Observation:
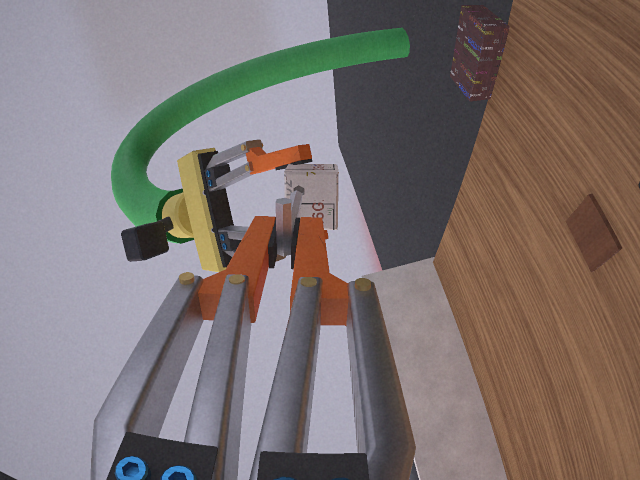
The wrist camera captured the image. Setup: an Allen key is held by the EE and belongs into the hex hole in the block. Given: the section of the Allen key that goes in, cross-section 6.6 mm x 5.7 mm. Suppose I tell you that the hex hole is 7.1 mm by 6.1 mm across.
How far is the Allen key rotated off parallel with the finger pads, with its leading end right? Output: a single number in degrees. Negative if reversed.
2
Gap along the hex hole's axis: 17.0 mm
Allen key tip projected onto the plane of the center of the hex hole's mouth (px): [299, 187]
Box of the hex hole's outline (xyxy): [293, 185, 304, 197]
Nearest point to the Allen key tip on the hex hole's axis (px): [296, 199]
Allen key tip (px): [296, 195]
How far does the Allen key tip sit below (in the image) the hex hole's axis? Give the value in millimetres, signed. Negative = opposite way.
-2.0
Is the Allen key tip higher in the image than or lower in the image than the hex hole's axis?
Higher
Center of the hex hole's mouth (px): [298, 191]
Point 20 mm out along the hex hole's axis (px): [296, 201]
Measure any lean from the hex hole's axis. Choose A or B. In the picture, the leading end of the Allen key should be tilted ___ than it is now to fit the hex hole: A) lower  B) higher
A
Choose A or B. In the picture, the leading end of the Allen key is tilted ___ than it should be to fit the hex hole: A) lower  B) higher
B
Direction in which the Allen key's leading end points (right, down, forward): [0.02, -0.46, 0.89]
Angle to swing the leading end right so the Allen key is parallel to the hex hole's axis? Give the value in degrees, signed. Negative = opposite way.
-1
